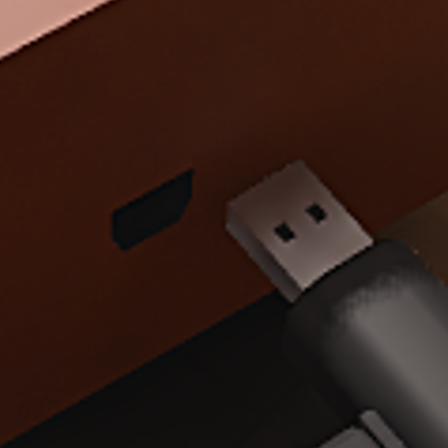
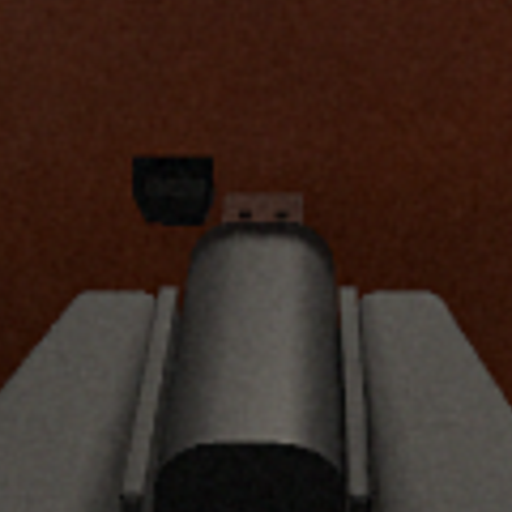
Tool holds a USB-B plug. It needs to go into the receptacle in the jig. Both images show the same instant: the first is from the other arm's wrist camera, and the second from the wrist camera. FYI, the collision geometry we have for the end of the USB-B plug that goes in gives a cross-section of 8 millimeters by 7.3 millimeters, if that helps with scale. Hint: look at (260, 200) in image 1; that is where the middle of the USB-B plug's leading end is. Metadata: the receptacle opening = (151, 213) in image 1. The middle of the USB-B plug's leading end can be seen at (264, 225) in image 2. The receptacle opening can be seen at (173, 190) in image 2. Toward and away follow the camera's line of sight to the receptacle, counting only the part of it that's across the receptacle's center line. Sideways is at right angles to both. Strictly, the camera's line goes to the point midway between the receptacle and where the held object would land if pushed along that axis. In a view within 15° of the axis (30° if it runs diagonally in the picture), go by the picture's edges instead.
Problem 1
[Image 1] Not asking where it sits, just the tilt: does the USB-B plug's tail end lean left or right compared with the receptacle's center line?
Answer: Right
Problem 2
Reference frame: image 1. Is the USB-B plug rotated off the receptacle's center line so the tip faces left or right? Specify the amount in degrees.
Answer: Left, 2°
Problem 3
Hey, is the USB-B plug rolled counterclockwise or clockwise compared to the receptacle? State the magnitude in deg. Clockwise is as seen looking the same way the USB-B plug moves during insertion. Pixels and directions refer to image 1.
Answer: 0°
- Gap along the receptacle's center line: 3 mm
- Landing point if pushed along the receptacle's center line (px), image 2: (266, 213)
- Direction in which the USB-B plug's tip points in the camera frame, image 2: [0.00, -0.38, 0.92]
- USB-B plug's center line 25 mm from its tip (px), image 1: (432, 397)
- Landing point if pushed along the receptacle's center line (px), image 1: (242, 177)
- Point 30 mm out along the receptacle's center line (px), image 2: (130, 328)
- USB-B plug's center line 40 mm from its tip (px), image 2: (253, 438)
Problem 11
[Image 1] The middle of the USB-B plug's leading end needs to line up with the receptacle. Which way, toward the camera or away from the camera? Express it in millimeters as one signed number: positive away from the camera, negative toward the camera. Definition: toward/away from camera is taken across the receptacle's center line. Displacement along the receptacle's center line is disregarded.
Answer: -6
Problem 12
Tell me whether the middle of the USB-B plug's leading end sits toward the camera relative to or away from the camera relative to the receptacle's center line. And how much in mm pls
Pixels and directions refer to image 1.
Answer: Away, 6 mm
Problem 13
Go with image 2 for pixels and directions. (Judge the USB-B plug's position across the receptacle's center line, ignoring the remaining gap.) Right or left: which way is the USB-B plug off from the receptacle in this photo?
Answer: It's off to the right.
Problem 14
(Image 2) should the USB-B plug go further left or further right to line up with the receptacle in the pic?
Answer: further left
